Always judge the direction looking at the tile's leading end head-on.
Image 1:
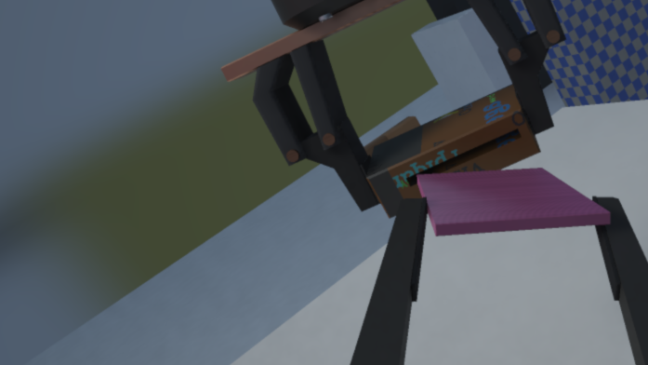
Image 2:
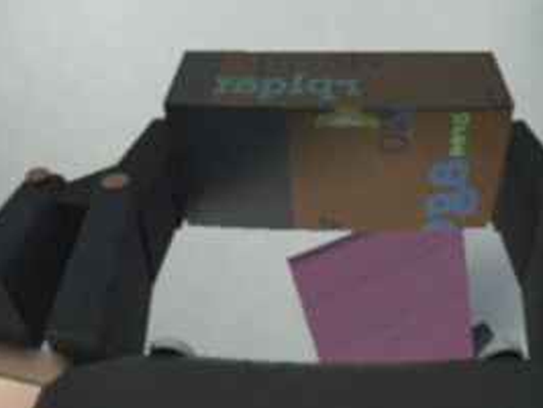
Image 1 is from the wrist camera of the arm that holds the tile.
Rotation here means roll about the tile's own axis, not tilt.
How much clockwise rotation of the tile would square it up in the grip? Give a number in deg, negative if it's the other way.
-1.5
